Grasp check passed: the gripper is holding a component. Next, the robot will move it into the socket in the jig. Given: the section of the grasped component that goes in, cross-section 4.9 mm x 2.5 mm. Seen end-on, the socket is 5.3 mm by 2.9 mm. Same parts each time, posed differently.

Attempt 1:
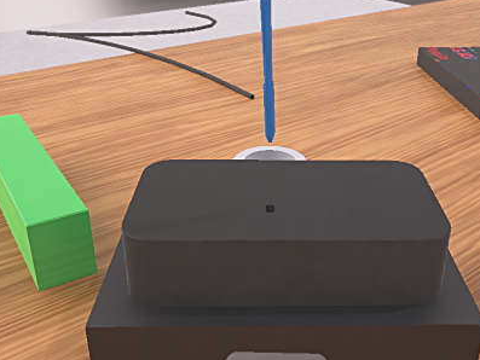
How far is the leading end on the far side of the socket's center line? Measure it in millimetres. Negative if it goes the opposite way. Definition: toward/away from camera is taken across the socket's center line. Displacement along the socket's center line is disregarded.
0
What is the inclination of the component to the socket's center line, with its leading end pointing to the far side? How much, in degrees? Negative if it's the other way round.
+1
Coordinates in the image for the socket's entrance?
(270, 208)
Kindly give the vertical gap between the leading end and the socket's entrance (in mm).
24

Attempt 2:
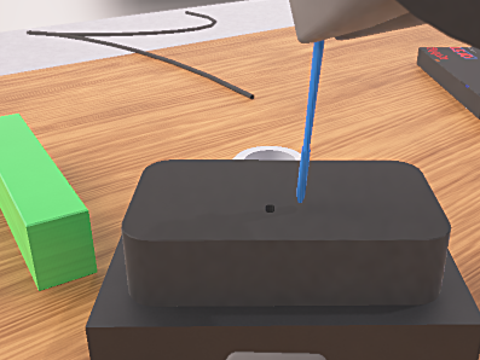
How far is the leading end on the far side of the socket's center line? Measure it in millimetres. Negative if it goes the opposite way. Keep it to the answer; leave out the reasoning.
+1
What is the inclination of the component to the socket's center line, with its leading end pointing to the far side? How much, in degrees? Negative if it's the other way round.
0
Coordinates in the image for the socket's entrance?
(270, 208)
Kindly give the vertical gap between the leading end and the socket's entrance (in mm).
3

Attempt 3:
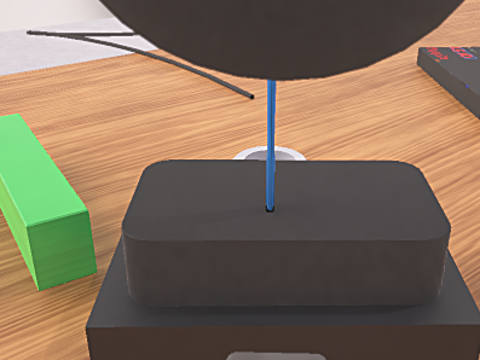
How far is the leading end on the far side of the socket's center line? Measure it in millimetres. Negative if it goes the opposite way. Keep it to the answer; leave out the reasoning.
0
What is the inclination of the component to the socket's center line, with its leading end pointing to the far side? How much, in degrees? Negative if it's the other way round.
0
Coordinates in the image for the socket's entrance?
(270, 208)
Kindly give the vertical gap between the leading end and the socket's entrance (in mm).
0

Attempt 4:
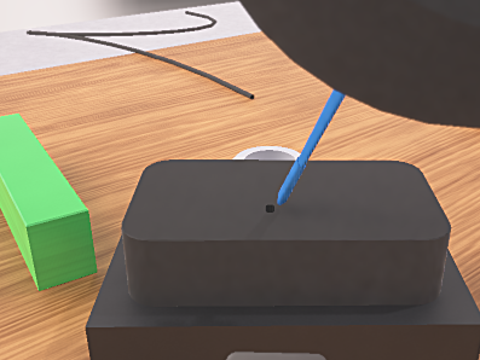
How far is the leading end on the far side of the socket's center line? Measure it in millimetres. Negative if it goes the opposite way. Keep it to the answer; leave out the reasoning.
0
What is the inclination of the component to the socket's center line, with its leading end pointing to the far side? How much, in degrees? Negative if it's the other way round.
+15
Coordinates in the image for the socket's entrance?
(270, 208)
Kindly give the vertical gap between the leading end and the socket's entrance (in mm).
2

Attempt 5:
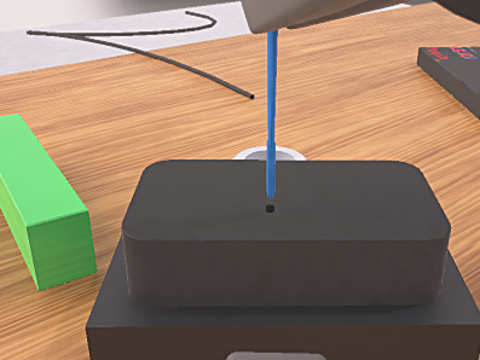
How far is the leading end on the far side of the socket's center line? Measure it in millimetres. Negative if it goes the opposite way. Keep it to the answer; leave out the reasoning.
-3
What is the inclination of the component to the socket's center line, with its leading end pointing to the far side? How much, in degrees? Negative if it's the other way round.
0
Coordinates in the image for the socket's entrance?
(270, 208)
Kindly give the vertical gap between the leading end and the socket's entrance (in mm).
6
